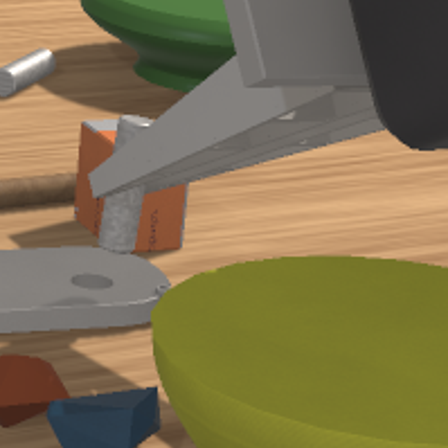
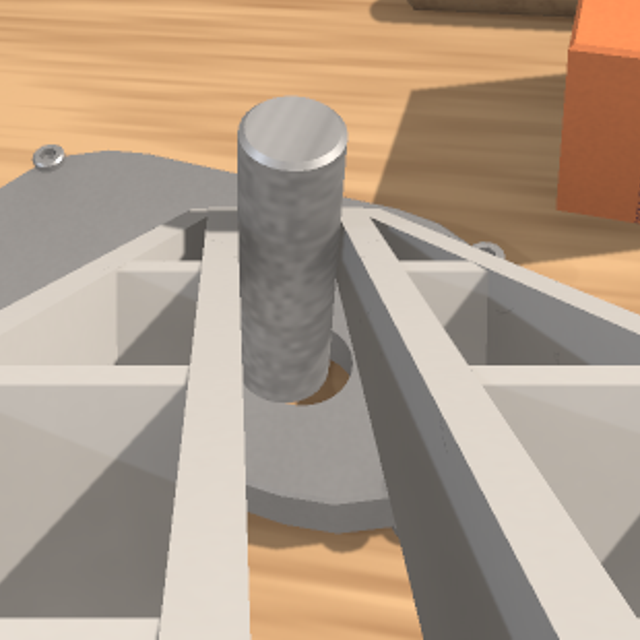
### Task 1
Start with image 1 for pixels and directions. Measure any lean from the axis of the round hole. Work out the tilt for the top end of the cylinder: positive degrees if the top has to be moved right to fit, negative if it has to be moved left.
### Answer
-4°
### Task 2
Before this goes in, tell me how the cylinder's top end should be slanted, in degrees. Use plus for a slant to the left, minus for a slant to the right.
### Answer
+4°
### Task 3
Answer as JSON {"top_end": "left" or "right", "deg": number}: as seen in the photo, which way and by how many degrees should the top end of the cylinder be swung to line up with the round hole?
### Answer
{"top_end": "left", "deg": 4}
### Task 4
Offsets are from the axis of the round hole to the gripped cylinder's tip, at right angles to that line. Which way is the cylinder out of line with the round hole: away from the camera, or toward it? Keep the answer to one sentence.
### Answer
It is out of line toward the camera.
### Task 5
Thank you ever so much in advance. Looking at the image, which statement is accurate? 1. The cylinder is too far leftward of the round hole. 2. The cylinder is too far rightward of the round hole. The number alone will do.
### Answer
2
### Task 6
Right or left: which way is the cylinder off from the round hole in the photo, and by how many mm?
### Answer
Right, 5 mm
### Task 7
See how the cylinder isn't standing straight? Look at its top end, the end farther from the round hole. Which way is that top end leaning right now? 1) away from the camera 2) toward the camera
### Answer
1
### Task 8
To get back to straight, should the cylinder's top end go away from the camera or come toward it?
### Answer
Toward
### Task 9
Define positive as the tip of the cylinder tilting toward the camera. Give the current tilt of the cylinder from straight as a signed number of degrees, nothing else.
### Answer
5
